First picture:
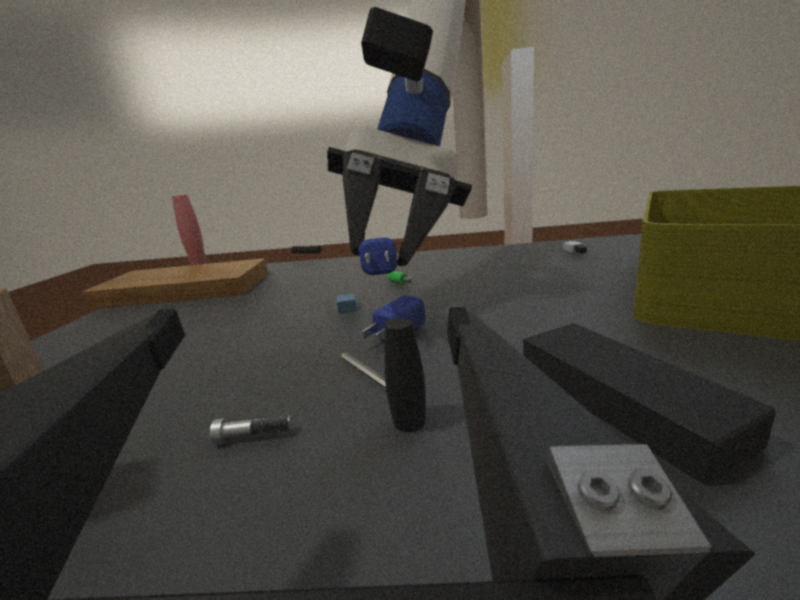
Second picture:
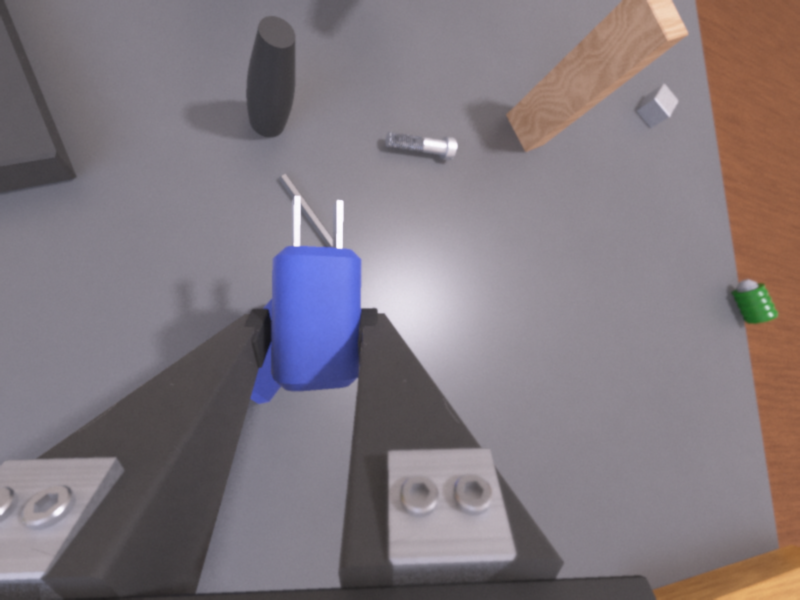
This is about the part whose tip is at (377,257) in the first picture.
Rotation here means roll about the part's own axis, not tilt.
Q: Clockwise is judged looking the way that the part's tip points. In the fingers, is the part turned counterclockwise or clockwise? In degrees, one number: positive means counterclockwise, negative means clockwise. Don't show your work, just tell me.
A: -20
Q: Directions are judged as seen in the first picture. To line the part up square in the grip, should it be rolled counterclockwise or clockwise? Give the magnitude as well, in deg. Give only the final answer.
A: clockwise, 20 degrees
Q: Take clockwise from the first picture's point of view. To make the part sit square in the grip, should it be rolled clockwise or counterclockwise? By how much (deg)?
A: clockwise, 20 degrees
